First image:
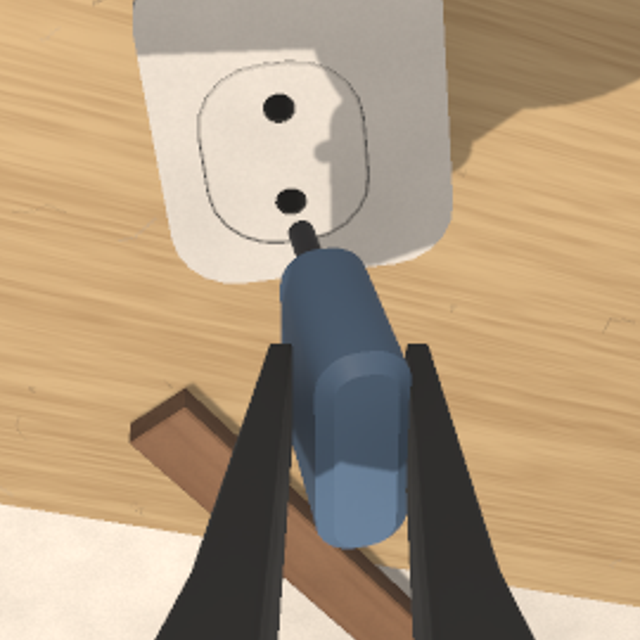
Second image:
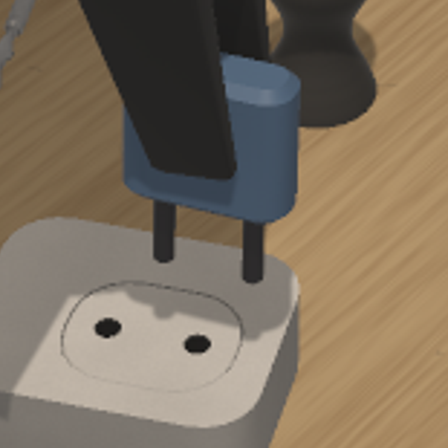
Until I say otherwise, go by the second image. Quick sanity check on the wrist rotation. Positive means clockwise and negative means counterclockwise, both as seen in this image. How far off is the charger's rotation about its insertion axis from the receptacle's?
5°

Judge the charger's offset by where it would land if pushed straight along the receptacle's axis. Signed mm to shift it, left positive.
11.5 mm

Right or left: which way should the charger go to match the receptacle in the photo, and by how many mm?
Left, 11.5 mm

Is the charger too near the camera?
Yes

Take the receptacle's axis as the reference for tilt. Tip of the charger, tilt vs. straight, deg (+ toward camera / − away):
7°

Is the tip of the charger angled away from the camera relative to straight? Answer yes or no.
no

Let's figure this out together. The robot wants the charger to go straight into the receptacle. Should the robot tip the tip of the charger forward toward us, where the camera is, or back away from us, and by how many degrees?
Back away from us, 7 degrees.
